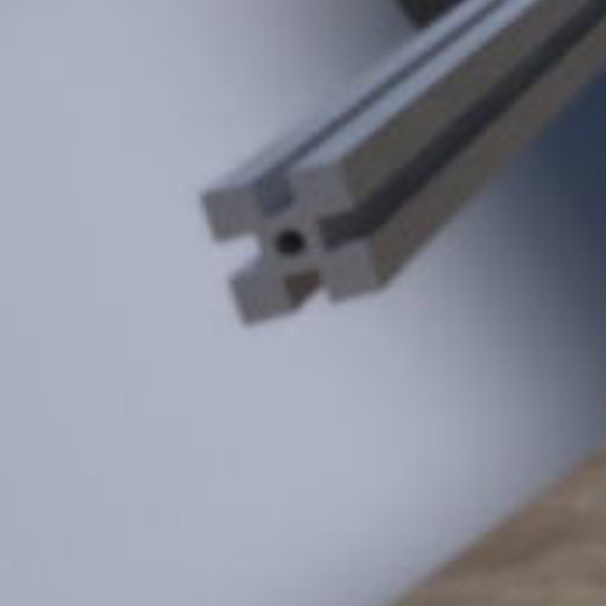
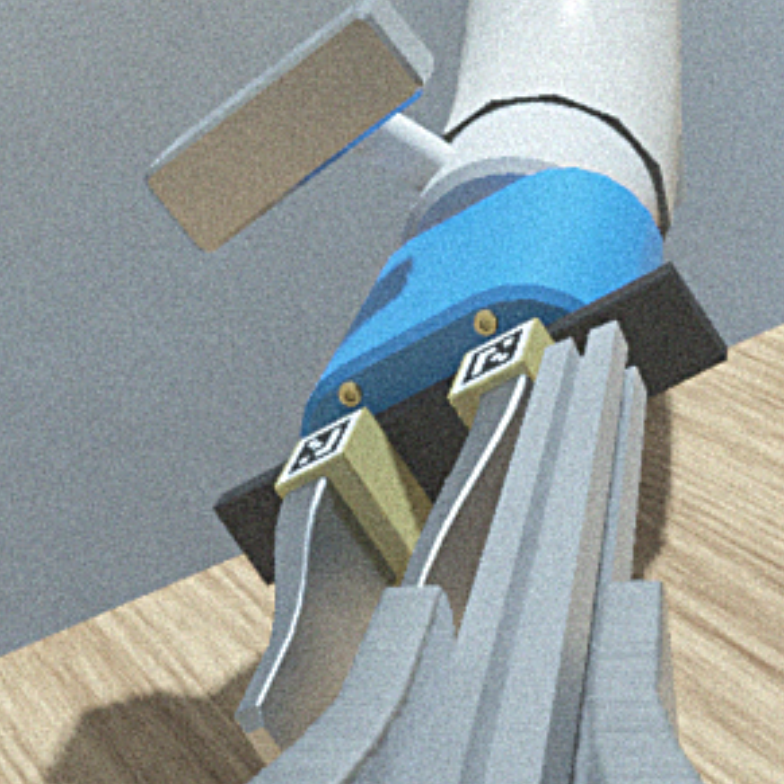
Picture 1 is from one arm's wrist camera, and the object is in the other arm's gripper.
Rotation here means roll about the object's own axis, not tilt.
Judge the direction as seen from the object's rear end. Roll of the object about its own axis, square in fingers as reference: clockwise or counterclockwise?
counterclockwise
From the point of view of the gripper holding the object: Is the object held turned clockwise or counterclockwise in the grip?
counterclockwise
